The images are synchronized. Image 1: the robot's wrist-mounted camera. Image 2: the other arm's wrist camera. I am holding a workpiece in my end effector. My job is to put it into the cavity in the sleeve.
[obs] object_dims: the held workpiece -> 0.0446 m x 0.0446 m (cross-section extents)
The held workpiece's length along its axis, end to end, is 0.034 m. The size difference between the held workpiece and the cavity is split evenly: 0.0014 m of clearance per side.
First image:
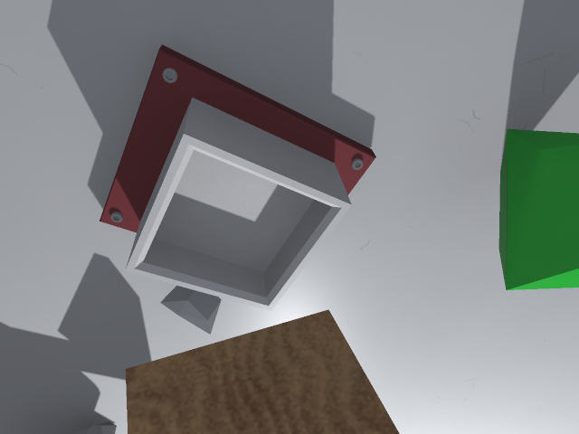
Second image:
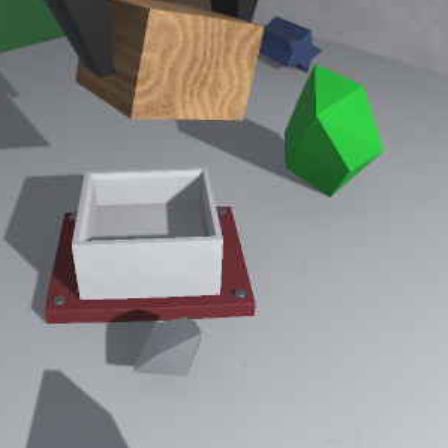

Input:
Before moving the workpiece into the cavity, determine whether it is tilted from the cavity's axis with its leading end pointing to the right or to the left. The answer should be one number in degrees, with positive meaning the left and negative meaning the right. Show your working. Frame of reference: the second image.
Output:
Leading end at (156, 99)
30 mm back along its center line: (171, 17)
If it were straight, that would be at (154, 17)
The difference has a component of 18.0 px to the right
At about 2.95 px/mm, that's 18.0 / 2.95 = 6.1 mm
Its rear end leans asin(6.1 / 30) = 12° that way, so its leading end points to the left
So: 12
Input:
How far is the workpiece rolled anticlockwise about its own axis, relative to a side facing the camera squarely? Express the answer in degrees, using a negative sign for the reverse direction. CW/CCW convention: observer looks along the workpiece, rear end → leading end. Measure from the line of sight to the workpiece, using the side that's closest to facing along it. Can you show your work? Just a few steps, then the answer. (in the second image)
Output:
Across its leading end, its midline runs from (99, 98) to (206, 101)
Square to the camera, that would run from (95, 89) to (217, 111)
So it's rolled about 33° anticlockwise
So: 33
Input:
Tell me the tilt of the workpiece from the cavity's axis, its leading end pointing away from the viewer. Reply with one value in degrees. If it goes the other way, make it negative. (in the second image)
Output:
-7
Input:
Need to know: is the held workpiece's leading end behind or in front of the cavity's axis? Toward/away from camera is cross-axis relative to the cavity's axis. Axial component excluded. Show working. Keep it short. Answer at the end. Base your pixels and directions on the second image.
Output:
The second image: leading end at (156, 99), cavity at (146, 202)
The first image: leading end at (241, 392), cavity at (235, 238)
Let g be the gap along the axis, d the offset away from the second image's camera, and s the offset to the right in the second image
s ≈ 5.2 mm
In the second image it looks 36.2 mm out along the axis: 0.85 g + 0.53 d - 0.01 s = 36.2
In the first image it looks 38.3 mm out along the axis: 0.64 g - 0.7 d + 0.32 s = 38.3
Solving: g = 47.9 mm, d = -8.5 mm
So: In front
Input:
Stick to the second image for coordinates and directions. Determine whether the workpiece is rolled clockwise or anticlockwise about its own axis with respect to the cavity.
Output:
Anticlockwise
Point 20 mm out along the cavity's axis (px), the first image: (235, 283)
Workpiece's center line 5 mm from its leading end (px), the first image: (246, 410)
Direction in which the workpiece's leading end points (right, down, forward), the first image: [-0.34, -0.56, 0.75]
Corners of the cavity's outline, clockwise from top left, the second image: (93, 176), (198, 172), (210, 233), (84, 237)
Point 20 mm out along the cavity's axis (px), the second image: (144, 159)
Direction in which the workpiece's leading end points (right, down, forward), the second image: [-0.19, 0.90, 0.40]
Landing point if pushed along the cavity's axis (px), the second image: (159, 212)
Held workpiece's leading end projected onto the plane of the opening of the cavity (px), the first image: (239, 260)
